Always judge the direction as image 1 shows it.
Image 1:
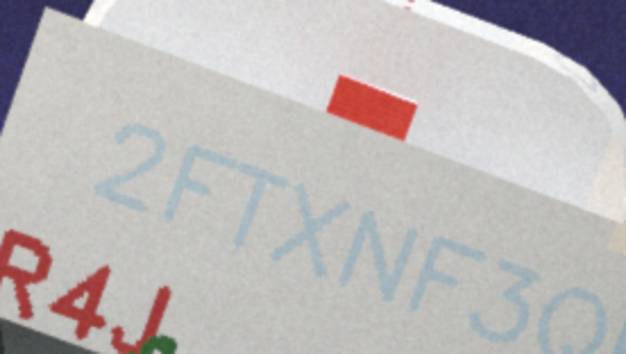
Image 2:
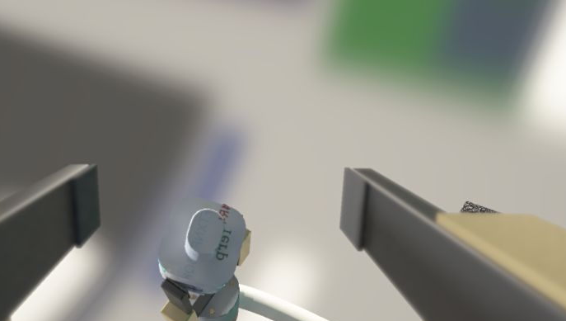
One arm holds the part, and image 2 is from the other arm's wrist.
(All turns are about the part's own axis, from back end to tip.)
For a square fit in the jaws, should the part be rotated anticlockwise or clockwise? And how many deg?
anticlockwise, 19.7 degrees
